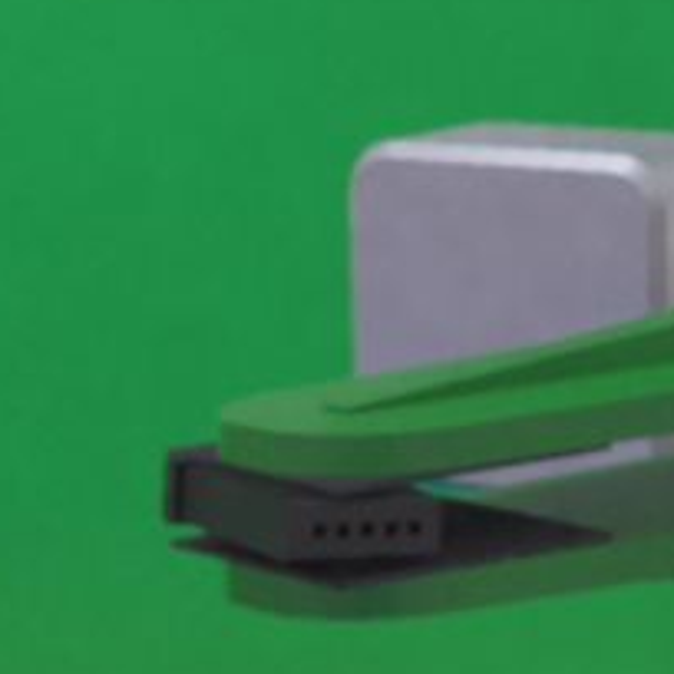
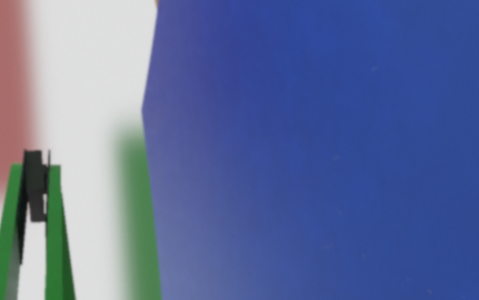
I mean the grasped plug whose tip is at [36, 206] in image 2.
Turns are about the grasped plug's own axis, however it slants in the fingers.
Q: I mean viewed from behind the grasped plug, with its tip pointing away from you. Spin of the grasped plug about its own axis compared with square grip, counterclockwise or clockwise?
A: Counterclockwise
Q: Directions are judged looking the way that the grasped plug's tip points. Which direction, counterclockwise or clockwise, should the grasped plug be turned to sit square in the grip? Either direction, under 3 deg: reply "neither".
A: Clockwise
